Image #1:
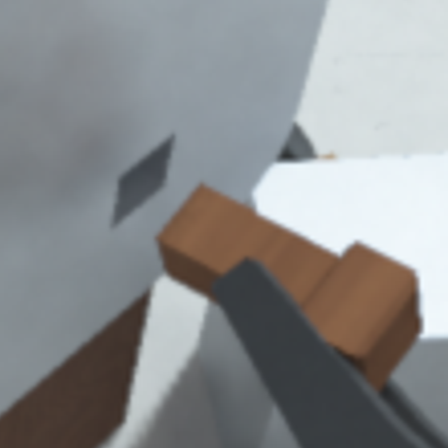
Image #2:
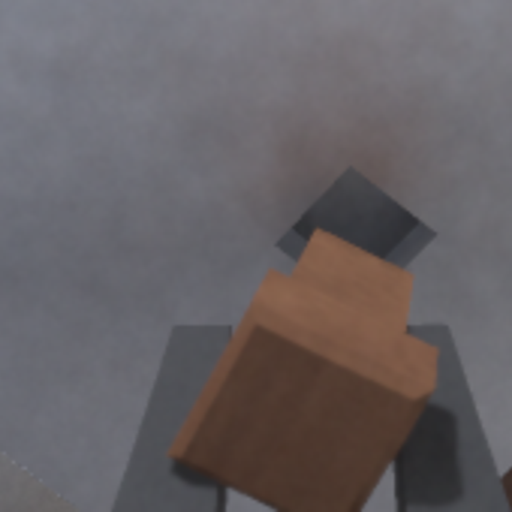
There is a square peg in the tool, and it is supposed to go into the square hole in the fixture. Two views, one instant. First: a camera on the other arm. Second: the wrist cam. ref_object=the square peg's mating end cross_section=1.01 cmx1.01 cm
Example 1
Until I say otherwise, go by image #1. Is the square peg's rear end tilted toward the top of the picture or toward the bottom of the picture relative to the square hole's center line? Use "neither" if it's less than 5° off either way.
up

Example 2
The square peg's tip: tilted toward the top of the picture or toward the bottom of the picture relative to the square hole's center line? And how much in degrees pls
down, 7°

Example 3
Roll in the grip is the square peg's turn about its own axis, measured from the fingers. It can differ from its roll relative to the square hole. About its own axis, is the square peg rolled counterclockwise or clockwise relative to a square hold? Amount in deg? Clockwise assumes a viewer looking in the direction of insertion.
clockwise, 27°

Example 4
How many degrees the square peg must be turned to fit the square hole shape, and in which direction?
15° clockwise

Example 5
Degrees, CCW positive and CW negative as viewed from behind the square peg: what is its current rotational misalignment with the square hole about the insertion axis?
15°

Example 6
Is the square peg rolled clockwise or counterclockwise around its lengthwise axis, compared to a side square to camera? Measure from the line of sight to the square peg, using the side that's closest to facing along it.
clockwise

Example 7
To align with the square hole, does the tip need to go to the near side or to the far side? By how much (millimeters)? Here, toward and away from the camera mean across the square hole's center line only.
far side, 1.2 mm

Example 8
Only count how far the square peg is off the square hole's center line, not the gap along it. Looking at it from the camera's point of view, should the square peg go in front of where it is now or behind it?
behind

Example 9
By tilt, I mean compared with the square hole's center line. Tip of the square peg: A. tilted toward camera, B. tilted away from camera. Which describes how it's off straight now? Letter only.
B

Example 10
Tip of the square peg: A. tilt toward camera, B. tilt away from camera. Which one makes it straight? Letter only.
A
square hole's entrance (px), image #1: (142, 181)
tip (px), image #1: (183, 230)
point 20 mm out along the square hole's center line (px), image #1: (258, 265)
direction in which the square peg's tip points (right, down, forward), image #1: [-0.73, -0.44, 0.53]
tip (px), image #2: (340, 295)
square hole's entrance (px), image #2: (355, 240)
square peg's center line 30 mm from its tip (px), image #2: (300, 417)
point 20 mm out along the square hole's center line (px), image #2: (355, 329)
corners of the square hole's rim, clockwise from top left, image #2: (350, 165), (437, 234), (361, 311), (274, 244)
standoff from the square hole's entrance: 9.2 mm
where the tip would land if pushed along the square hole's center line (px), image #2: (342, 257)
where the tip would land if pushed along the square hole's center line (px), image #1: (131, 191)

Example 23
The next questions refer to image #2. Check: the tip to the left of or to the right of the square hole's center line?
left

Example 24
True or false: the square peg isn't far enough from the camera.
False

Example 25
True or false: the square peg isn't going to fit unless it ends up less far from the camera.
True
